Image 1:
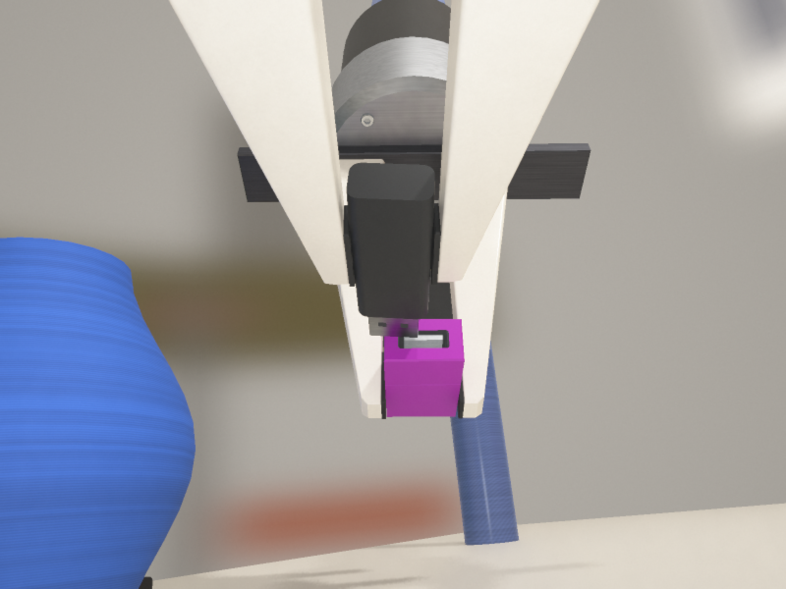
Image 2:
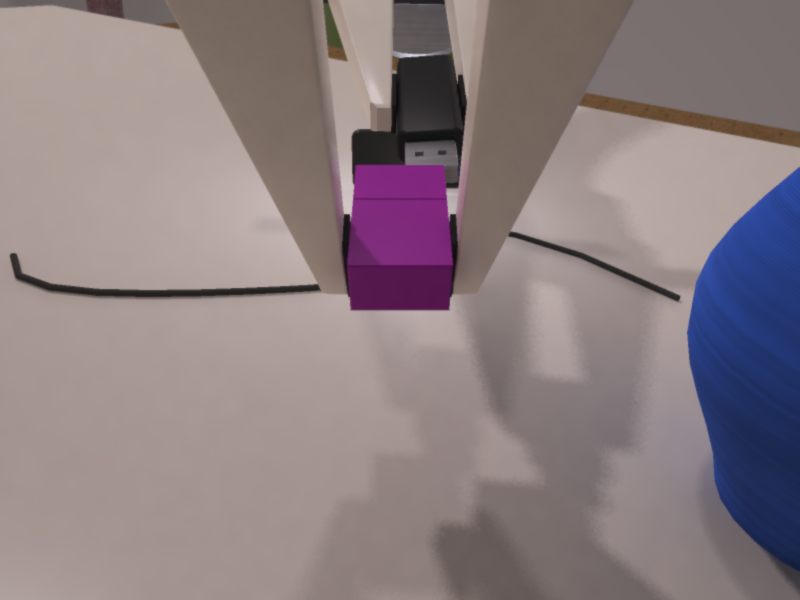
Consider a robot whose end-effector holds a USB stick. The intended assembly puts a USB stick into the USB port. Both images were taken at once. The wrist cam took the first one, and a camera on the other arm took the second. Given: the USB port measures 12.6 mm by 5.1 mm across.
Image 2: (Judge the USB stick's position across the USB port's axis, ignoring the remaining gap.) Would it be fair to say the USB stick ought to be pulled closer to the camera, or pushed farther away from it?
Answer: pushed
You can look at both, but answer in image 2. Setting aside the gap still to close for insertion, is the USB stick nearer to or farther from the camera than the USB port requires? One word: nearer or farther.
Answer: nearer
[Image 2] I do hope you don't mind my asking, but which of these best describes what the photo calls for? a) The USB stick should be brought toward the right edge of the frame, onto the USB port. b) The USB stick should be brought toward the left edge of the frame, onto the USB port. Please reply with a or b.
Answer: b
